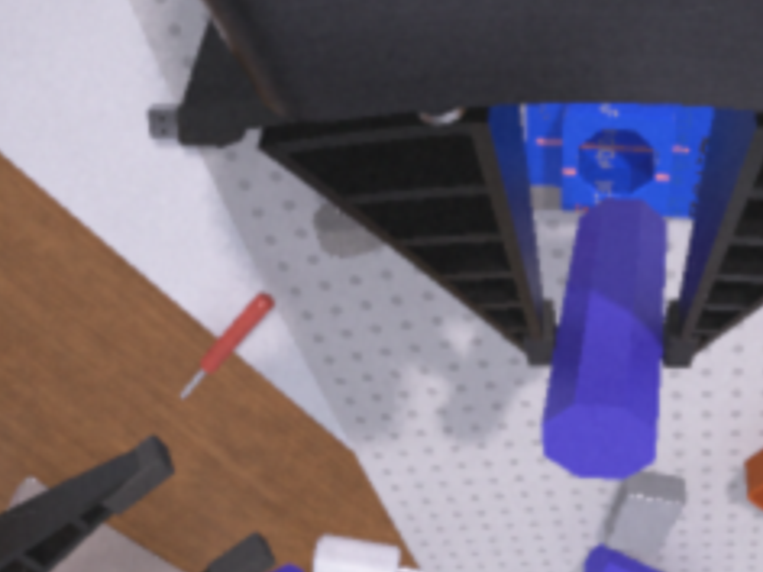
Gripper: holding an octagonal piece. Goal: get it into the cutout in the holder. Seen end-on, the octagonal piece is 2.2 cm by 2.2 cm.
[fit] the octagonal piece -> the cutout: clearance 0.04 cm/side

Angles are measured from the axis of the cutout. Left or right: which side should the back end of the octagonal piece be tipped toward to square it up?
Right

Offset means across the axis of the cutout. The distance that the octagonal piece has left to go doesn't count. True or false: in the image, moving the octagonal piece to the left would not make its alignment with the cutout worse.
True

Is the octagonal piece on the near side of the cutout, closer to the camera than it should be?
Yes
